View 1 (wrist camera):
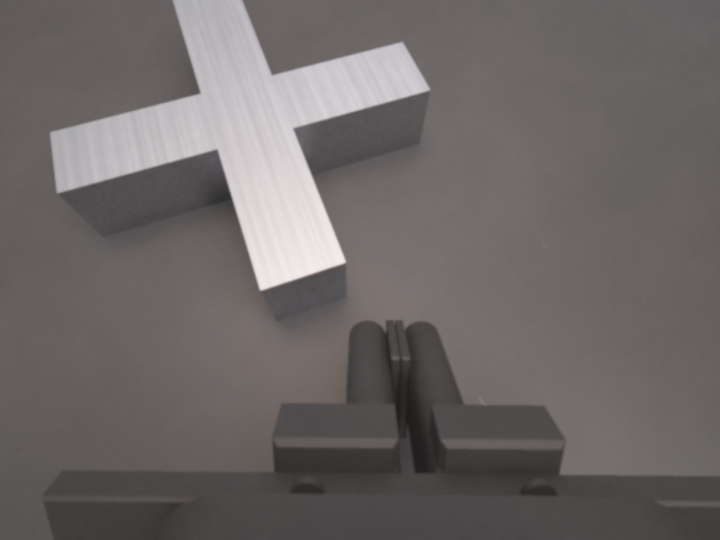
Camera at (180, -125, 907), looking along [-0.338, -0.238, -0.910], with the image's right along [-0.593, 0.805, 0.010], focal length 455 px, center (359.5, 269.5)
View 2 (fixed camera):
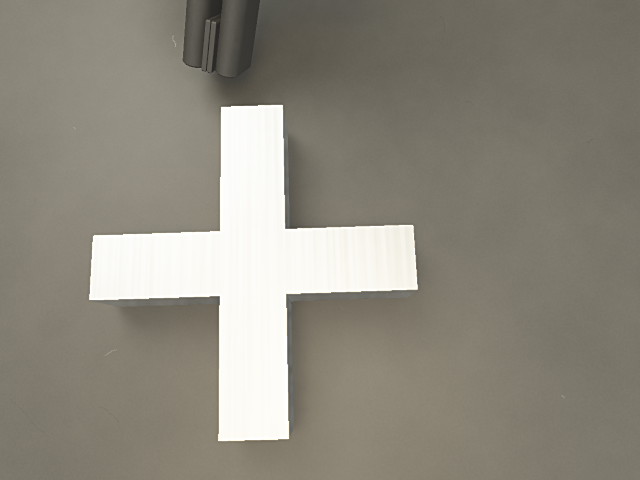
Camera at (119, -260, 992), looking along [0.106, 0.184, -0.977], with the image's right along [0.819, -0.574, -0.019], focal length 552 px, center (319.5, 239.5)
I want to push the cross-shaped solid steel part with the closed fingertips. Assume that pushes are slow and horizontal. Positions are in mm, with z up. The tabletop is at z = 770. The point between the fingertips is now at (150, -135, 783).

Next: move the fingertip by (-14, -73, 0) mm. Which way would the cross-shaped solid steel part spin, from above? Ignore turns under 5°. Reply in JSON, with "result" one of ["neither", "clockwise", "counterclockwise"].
{"result": "clockwise"}
